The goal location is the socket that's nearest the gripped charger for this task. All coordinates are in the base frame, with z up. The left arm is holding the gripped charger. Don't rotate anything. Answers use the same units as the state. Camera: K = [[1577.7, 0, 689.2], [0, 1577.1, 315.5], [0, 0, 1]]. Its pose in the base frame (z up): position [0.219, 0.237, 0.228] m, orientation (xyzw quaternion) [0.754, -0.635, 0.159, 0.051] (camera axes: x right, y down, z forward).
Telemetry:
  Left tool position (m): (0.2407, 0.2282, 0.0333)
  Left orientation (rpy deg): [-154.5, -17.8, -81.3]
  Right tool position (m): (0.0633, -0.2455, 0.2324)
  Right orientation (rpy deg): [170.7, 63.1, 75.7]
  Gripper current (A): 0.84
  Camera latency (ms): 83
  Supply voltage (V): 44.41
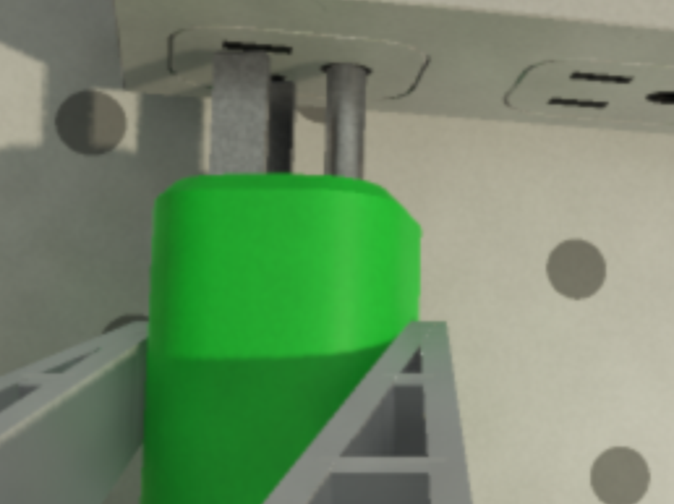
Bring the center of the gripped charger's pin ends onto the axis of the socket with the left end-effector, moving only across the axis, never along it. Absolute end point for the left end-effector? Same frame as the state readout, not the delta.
(0.2407, 0.2282, 0.0302)
